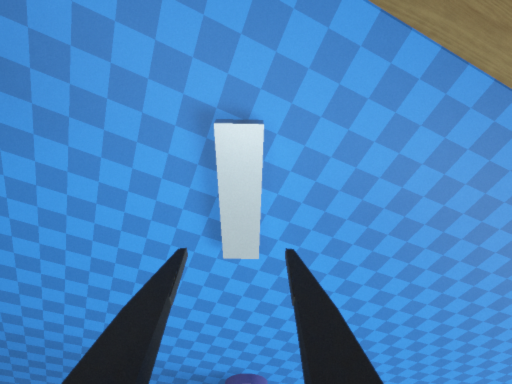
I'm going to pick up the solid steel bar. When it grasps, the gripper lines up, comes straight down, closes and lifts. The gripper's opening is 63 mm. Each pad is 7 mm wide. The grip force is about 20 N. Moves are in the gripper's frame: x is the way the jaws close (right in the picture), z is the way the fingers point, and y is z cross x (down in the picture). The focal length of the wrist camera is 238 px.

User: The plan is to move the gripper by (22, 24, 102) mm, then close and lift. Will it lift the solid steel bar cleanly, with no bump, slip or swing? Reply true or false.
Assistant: false

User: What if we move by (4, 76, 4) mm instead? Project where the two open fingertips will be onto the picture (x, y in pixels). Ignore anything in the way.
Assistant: (206, 314) and (282, 314)

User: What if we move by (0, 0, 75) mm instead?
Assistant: (206, 191) and (275, 191)

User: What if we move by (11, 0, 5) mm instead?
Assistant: (206, 245) and (300, 246)

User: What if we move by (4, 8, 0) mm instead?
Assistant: (195, 260) and (289, 260)
